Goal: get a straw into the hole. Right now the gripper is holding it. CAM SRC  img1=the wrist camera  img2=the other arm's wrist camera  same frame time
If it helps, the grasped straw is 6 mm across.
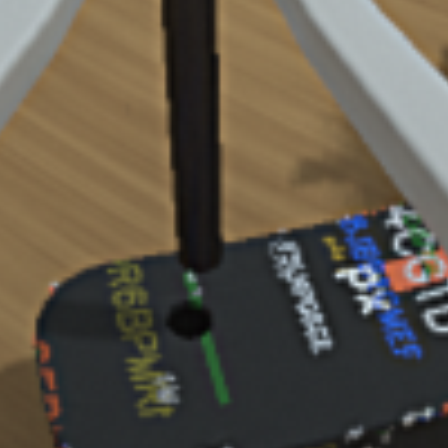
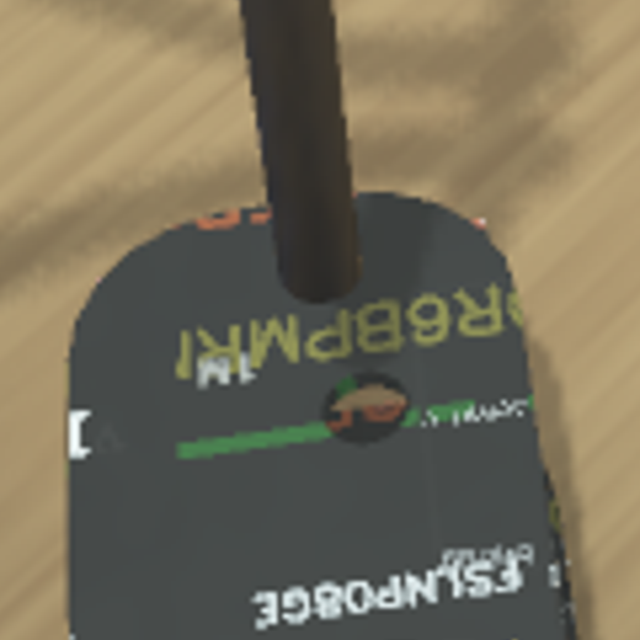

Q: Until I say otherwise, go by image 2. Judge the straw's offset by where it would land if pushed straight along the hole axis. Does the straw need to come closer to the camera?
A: No.
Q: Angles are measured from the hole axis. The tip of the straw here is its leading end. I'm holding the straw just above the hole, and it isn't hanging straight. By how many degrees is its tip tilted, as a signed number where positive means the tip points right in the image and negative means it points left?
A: -5.1°
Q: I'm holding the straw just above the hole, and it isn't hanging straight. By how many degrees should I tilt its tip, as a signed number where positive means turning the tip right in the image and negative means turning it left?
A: 5.1°
